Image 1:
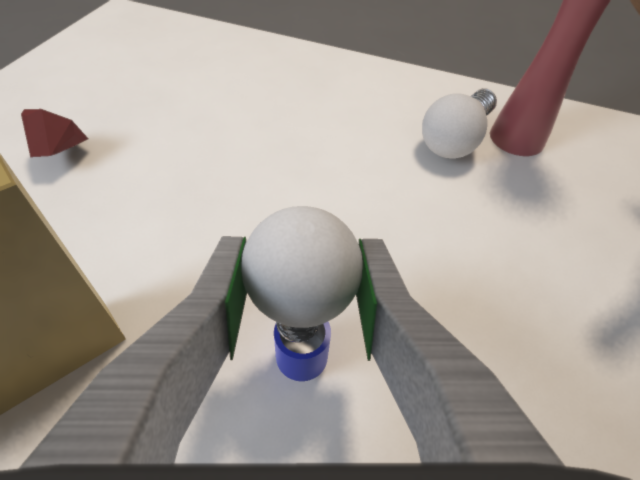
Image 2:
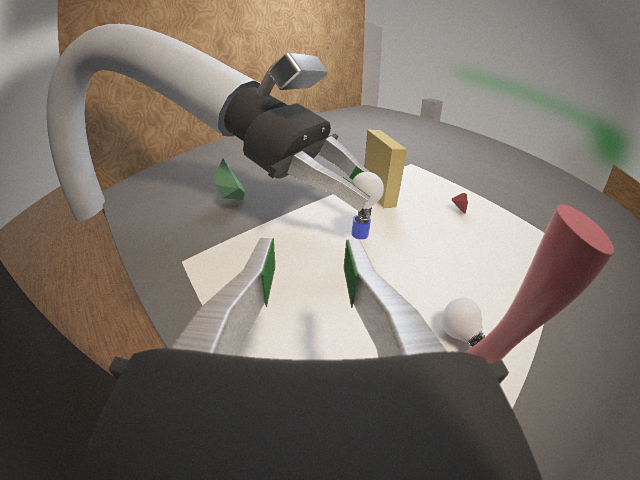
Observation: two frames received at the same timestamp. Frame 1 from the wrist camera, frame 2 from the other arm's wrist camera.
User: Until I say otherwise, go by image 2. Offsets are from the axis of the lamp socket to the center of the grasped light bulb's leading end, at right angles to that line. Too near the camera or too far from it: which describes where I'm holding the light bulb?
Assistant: Too far from it.

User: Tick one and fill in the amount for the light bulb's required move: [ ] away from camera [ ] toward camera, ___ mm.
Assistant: Toward camera, 1 mm

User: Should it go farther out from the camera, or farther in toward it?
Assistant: Farther in toward the camera, 1 mm.

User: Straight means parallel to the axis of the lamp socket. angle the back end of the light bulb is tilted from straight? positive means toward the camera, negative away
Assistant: +2°

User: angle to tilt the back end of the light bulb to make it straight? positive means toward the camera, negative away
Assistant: -2°

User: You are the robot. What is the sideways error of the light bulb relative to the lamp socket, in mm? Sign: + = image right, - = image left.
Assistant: +2 mm

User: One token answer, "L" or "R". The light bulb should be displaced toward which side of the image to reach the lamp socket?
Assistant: L

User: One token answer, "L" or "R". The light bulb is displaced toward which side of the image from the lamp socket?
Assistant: R
